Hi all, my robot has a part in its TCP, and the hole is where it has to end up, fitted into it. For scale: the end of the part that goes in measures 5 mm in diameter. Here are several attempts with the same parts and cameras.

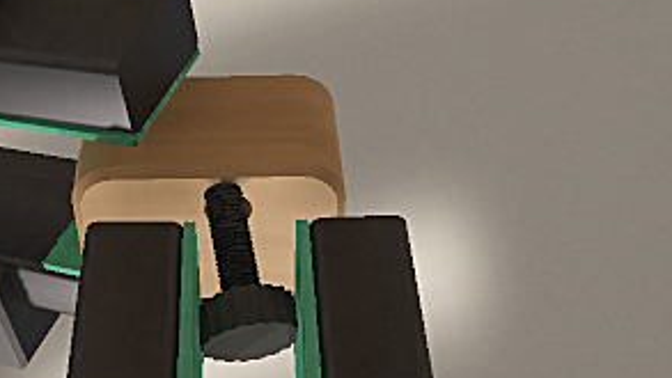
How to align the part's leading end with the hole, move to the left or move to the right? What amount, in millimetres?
0.7 mm right
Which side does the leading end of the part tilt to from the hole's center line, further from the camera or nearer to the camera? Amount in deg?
16° nearer
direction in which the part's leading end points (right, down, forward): [-0.17, -0.78, 0.60]

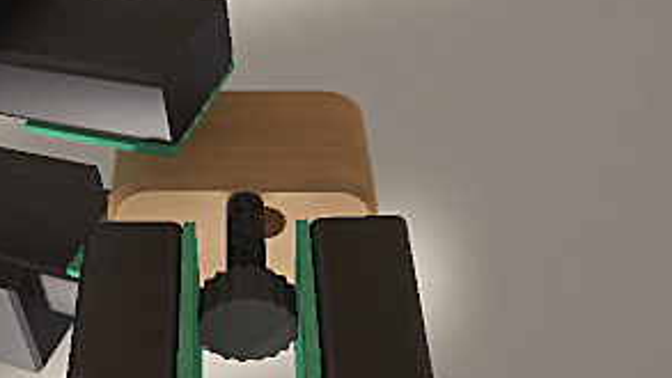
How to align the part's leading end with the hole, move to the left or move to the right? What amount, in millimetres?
2.2 mm right
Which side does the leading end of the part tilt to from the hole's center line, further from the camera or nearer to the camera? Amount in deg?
0°
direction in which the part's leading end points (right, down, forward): [-0.01, -0.59, 0.81]

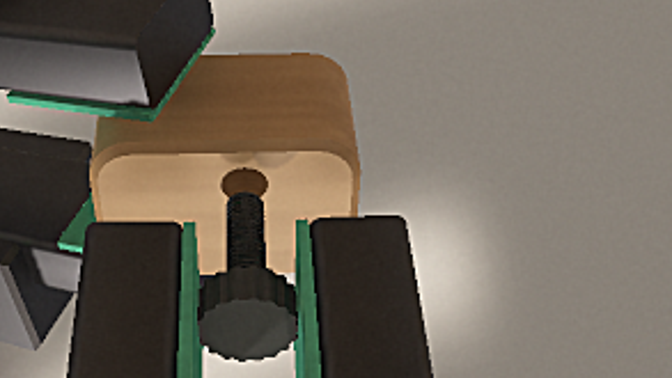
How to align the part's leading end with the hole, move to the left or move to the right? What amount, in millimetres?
0.0 mm
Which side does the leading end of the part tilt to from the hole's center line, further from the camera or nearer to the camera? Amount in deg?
0°
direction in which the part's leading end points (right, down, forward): [-0.01, -0.59, 0.81]

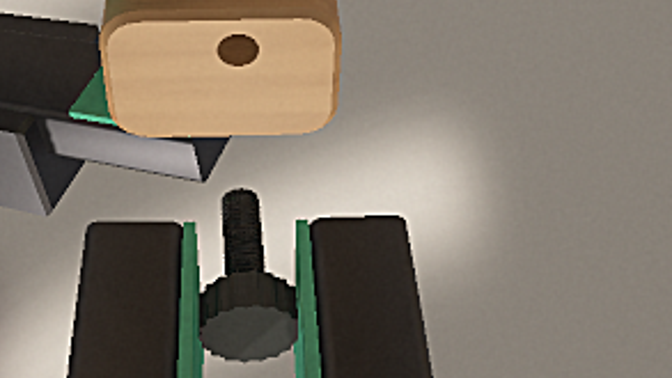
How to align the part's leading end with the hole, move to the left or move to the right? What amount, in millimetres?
0.1 mm right
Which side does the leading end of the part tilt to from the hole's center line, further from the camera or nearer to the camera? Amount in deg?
0°
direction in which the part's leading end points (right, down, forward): [-0.06, -0.65, 0.76]

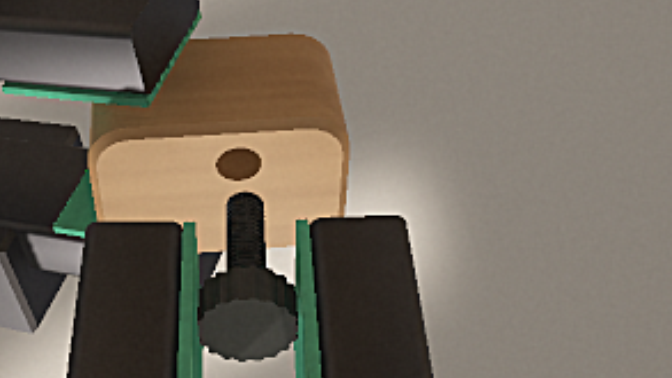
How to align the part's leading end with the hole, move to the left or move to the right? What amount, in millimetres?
0.2 mm left
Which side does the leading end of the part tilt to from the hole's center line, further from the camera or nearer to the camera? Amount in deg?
2° further
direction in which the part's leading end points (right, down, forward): [-0.01, -0.59, 0.81]
